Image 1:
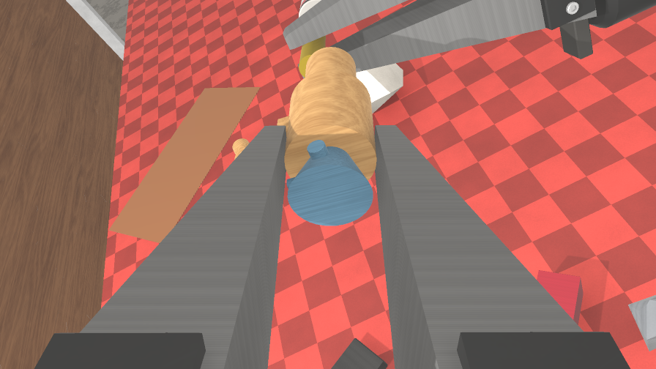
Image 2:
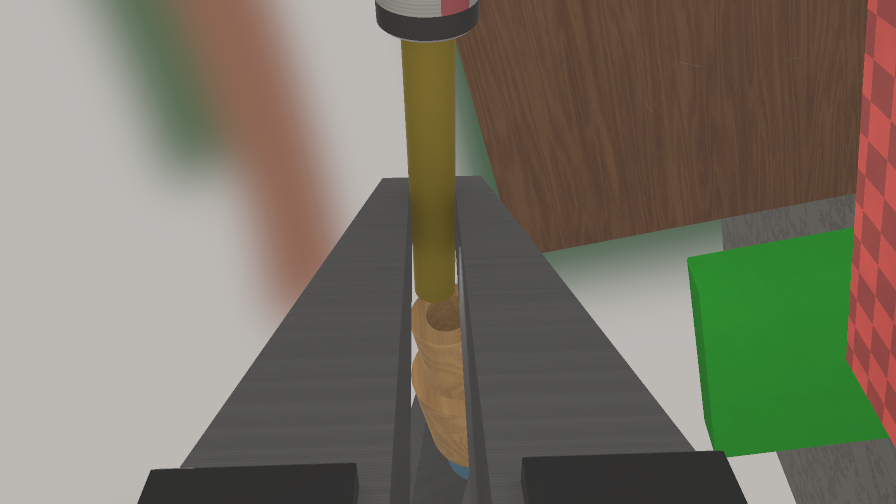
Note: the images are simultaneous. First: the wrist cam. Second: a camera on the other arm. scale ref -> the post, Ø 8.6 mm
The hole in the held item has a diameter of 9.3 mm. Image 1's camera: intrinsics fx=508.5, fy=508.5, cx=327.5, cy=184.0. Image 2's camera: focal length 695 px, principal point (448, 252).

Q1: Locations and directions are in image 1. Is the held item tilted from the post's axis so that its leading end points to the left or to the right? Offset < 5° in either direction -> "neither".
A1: neither
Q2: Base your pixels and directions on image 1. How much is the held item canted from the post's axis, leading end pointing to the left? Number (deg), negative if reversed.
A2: 0.7
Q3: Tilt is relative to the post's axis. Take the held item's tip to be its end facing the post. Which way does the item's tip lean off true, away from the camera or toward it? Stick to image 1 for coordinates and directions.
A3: Toward
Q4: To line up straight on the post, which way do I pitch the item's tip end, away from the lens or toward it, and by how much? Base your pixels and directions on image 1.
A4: Away from the lens, 9.8°
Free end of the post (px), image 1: (311, 67)
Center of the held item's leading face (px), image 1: (330, 69)
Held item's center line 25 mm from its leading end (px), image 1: (330, 113)
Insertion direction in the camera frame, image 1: [0.01, -0.55, 0.84]
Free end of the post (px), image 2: (434, 287)
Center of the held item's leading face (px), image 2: (447, 313)
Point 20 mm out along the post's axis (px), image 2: (436, 346)
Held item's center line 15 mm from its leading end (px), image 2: (458, 353)
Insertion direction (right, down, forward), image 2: [-0.01, -0.72, -0.69]
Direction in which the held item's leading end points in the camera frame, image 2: [-0.16, -0.66, -0.73]
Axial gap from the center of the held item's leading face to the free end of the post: 1.5 mm
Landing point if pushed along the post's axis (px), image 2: (447, 308)
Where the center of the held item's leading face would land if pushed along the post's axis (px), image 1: (330, 67)
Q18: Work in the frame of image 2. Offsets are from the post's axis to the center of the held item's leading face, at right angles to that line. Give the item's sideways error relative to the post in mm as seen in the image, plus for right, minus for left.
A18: +2.6 mm
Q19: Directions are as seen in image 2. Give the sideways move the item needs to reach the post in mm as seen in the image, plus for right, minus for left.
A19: -2.6 mm
